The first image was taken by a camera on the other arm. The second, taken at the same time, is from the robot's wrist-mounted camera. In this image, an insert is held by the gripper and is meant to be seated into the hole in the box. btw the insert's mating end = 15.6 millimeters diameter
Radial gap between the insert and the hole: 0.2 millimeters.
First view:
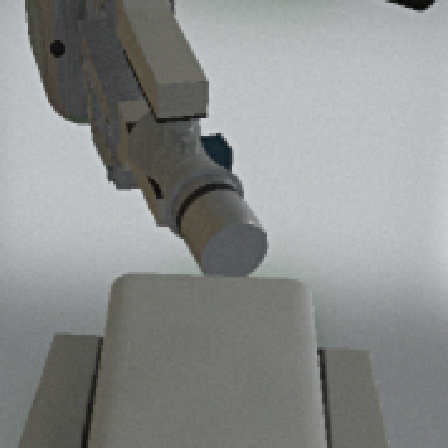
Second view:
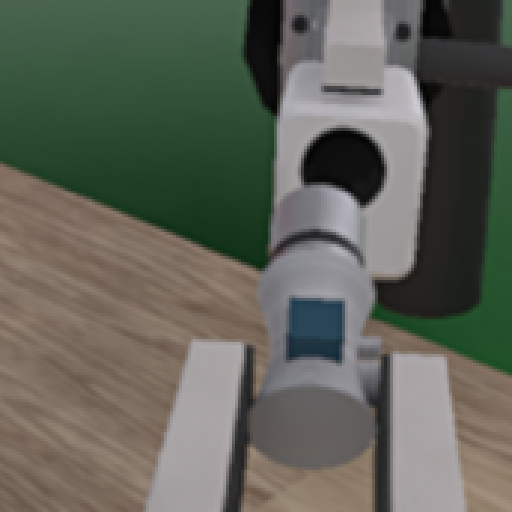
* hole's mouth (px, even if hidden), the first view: (236, 341)
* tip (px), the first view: (234, 253)
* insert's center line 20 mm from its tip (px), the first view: (202, 201)
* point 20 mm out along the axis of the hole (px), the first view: (235, 273)
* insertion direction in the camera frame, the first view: [-0.03, 0.72, -0.69]
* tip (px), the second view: (318, 220)
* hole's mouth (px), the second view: (343, 171)
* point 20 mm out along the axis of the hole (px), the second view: (342, 201)
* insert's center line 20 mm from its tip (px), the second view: (315, 302)
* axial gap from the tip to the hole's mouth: 32.2 mm
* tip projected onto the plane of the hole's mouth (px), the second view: (322, 169)
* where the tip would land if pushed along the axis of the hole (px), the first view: (235, 357)
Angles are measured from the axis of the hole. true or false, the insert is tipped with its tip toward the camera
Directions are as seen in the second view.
true
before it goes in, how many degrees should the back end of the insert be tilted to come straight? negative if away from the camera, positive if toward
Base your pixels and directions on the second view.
+21°
